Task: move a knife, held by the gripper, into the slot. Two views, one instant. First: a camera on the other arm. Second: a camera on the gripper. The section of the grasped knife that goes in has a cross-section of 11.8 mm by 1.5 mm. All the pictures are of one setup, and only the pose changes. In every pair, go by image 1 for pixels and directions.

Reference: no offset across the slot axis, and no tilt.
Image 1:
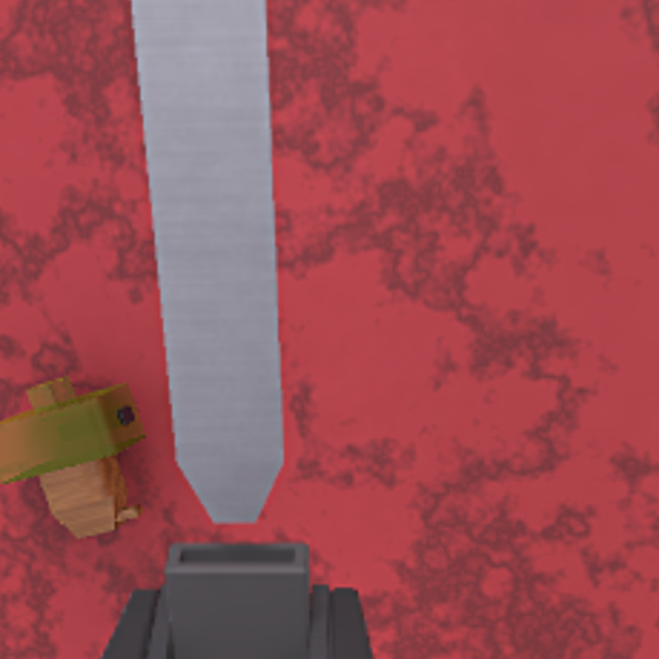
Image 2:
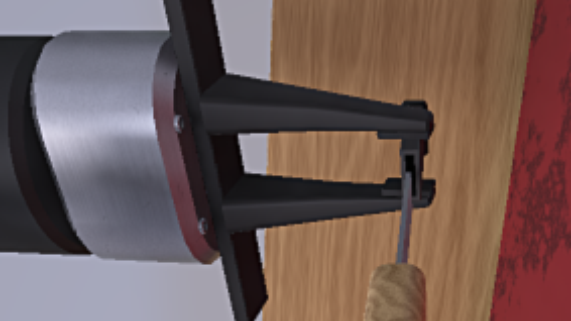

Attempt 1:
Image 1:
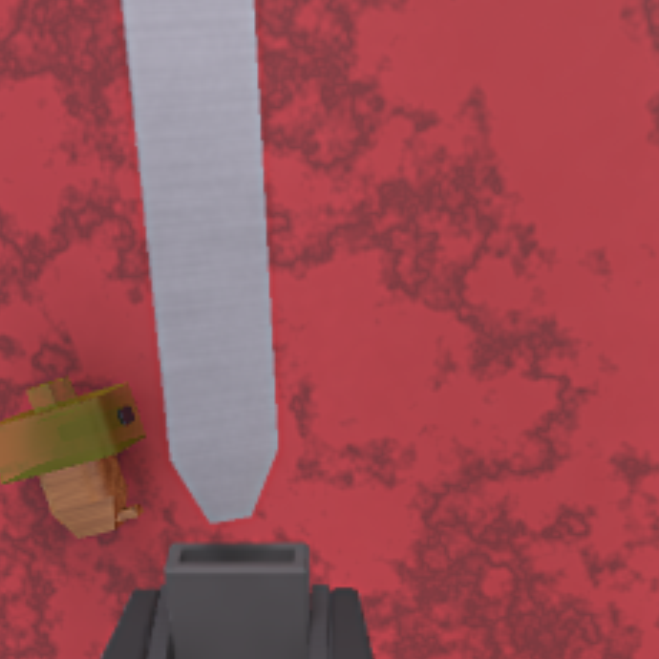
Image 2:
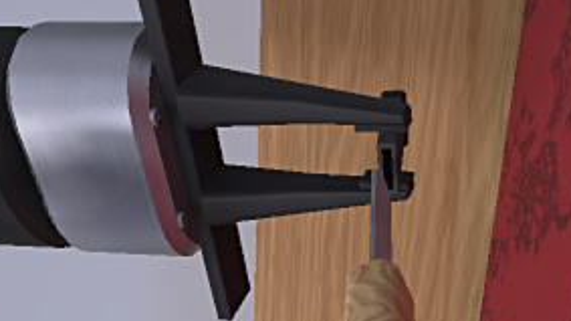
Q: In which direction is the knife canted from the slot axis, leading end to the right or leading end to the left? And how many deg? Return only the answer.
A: 0°
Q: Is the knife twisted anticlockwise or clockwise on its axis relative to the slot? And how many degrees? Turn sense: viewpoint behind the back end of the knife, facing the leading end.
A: anticlockwise, 19°
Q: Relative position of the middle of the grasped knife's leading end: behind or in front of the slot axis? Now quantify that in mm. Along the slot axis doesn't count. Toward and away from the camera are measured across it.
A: in front, 1.5 mm
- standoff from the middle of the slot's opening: 5.9 mm

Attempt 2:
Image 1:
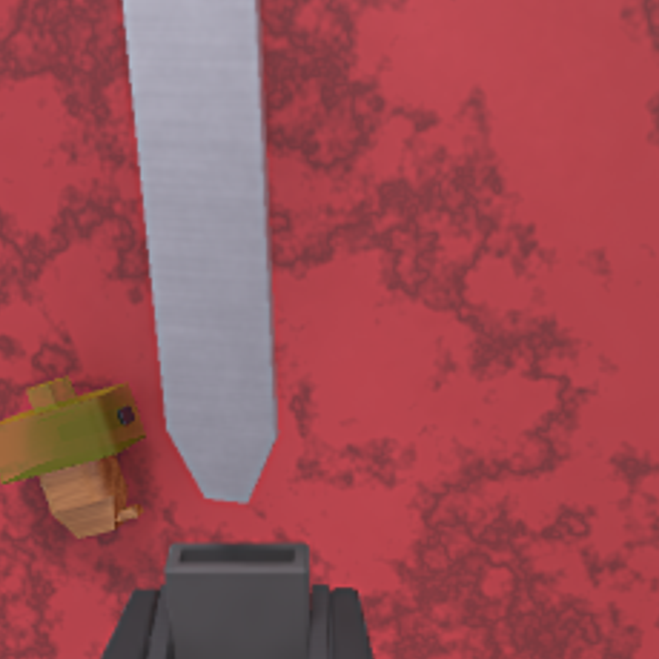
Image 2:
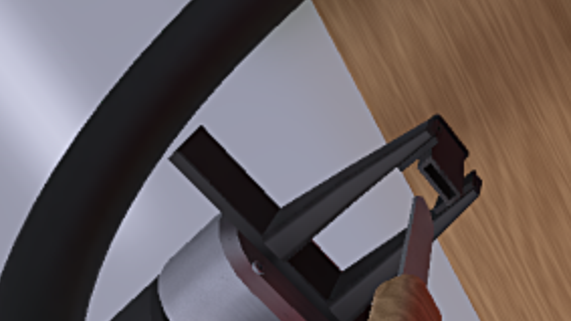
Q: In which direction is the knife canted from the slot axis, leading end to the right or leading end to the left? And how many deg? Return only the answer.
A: 0°
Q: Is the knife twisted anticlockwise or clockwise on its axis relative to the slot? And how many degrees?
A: clockwise, 13°
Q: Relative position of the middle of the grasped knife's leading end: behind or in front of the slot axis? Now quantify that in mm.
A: in front, 5.4 mm
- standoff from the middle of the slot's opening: 10.6 mm

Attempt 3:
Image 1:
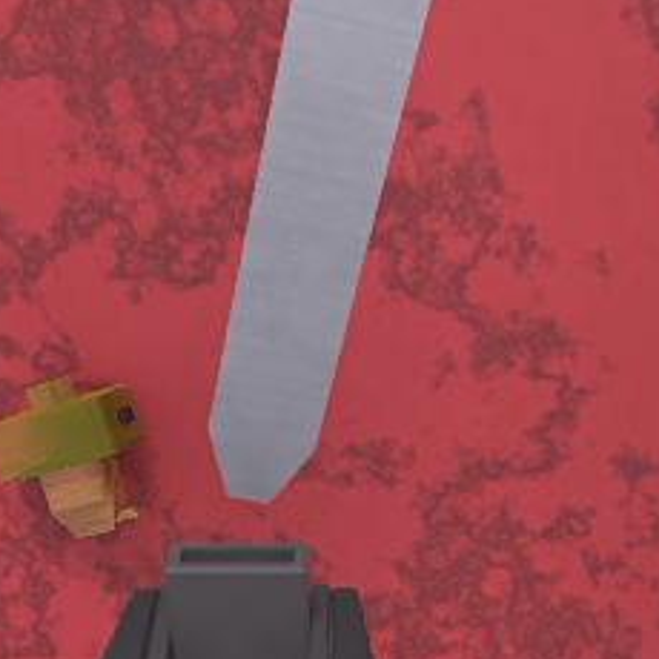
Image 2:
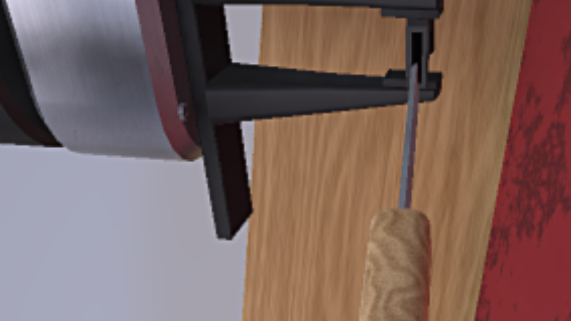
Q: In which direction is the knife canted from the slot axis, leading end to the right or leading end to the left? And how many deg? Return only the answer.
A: left, 14°
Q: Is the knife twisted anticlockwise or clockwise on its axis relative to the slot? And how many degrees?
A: anticlockwise, 2°
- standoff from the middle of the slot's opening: 7.6 mm
